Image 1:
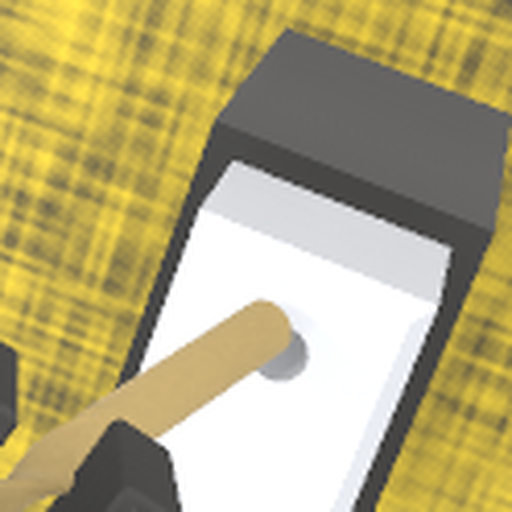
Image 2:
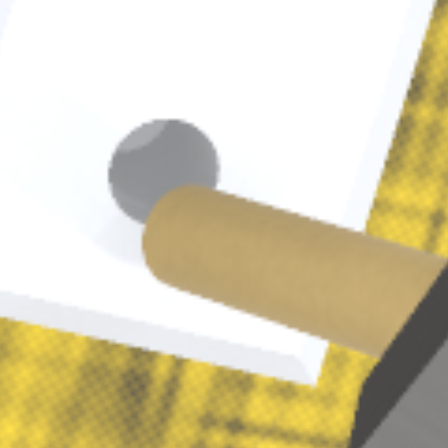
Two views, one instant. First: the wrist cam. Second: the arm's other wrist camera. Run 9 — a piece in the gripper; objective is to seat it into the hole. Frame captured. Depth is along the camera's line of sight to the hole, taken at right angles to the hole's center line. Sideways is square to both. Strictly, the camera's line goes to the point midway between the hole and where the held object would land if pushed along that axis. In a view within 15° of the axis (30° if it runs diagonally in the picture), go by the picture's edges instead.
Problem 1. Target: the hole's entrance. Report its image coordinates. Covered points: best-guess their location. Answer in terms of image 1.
[278, 353]
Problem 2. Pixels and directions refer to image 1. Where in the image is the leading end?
[269, 325]
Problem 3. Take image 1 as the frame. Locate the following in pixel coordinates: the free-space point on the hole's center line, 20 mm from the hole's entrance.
[241, 437]
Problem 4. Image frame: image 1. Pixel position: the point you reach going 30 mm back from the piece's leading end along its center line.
[83, 450]
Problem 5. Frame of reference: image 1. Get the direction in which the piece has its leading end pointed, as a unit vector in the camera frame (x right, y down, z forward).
[0.62, -0.24, 0.75]
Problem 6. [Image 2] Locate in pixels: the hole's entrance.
[164, 172]
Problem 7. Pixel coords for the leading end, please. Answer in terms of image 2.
[182, 234]
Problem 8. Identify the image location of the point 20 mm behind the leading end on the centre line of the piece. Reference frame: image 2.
[396, 303]
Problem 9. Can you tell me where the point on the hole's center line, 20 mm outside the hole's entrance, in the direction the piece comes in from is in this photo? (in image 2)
[229, 283]
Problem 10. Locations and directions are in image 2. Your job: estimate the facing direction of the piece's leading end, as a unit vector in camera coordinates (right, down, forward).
[-0.62, -0.04, 0.78]
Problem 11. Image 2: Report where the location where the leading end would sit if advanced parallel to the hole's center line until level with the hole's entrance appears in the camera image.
[179, 229]
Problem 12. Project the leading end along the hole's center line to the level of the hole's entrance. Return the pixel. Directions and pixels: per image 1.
[271, 321]
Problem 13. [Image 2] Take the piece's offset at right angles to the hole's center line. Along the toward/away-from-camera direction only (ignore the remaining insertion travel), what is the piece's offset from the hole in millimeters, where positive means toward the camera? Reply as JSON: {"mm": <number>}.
{"mm": -3.1}
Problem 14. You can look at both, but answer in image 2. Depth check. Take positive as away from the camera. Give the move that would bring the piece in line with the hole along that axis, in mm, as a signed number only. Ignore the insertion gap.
-3.1
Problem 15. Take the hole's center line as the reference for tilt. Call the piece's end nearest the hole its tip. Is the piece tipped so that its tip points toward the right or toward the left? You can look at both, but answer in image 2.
Its tip points toward the left.
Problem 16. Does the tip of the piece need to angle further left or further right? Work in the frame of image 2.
Further right
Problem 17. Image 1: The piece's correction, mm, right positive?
1.8 mm
